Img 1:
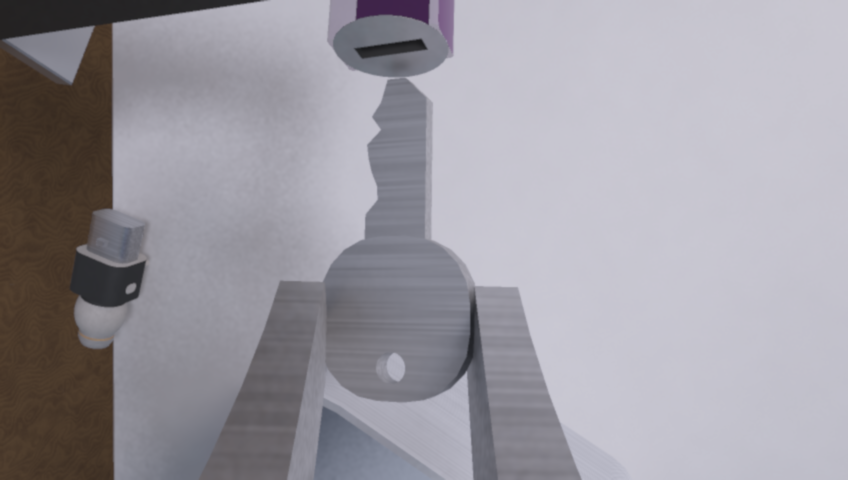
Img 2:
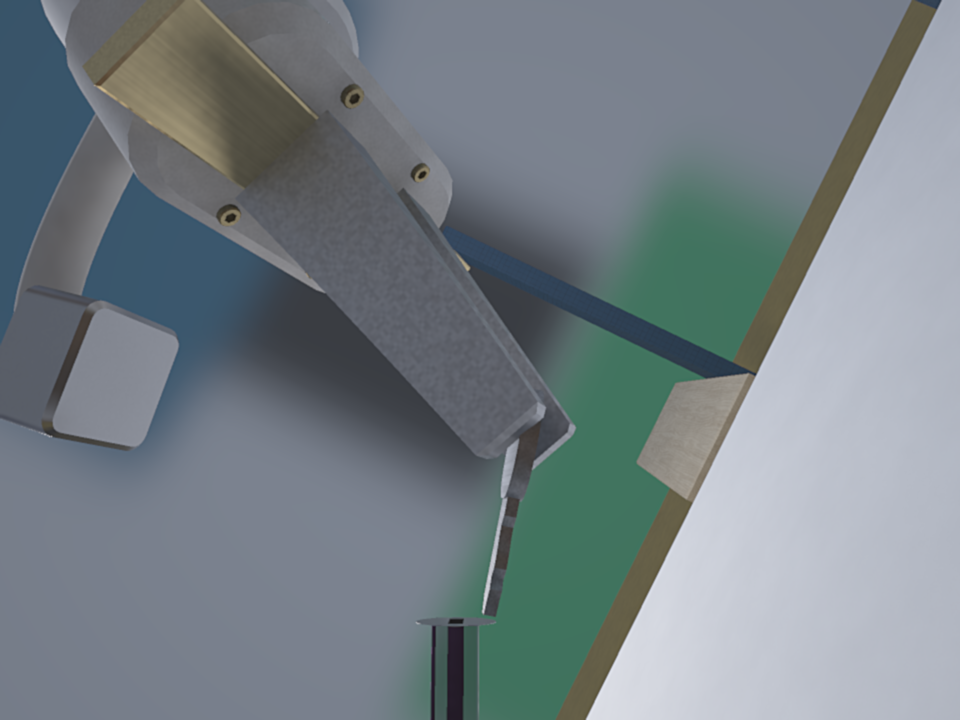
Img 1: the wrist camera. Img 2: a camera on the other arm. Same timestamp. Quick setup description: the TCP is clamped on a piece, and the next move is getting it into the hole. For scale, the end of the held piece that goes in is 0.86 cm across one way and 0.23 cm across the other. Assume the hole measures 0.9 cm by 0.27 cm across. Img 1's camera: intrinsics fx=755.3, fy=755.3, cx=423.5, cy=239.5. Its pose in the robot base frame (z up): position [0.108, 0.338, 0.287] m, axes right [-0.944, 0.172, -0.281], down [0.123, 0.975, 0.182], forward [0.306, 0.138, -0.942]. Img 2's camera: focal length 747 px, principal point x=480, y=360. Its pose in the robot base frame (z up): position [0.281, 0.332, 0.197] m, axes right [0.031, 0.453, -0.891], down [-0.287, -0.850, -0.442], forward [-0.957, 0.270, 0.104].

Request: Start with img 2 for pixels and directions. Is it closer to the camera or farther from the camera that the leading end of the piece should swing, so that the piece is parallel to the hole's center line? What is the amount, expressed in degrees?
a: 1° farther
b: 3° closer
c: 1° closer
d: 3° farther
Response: b
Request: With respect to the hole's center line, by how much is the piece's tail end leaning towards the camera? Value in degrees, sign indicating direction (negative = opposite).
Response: 3
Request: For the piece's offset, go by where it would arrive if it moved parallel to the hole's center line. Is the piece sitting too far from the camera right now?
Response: No
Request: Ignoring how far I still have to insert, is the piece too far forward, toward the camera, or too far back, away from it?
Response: It's too far forward.
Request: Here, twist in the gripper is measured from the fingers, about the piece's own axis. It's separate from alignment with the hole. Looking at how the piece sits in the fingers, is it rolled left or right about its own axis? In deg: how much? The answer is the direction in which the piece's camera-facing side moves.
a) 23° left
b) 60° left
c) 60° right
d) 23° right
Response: d
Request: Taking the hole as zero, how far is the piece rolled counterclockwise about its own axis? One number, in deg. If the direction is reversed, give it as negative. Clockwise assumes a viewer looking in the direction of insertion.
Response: 4
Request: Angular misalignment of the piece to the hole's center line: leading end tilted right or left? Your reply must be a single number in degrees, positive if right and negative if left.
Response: -11
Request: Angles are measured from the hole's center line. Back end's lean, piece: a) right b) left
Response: a
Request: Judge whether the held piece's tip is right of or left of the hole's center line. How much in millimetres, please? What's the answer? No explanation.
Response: Right, 6.0 mm
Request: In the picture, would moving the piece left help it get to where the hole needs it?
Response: Yes
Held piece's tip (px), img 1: x=399, y=81
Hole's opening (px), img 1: x=390, y=48
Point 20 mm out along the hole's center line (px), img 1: x=383, y=198
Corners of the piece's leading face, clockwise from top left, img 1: x=387, y=79, x=405, y=77, x=412, y=82, x=394, y=84
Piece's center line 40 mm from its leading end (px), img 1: x=395, y=385
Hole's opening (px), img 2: x=456, y=621
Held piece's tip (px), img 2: x=489, y=614
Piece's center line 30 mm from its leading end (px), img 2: x=520, y=451
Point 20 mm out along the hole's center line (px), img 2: x=456, y=509
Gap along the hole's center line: 1.3 mm
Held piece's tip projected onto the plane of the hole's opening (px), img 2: x=489, y=622
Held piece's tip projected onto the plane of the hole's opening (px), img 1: x=400, y=72
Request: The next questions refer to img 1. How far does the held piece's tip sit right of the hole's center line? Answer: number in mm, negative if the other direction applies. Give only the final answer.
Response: 1.3
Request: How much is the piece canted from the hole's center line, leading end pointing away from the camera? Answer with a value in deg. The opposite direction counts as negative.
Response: -12
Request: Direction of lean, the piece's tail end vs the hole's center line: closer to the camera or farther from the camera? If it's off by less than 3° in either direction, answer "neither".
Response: Farther
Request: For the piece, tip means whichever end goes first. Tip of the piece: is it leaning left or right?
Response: Left.
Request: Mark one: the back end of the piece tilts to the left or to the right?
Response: right
